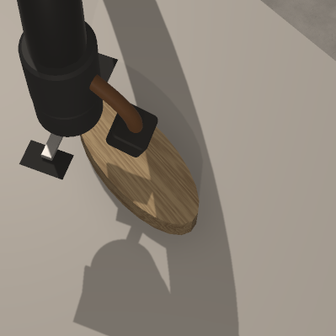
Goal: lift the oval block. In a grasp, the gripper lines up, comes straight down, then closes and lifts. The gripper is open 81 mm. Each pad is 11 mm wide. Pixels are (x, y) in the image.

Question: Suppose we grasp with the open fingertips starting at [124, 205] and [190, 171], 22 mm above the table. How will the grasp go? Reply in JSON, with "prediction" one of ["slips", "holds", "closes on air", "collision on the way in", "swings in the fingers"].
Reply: {"prediction": "holds"}
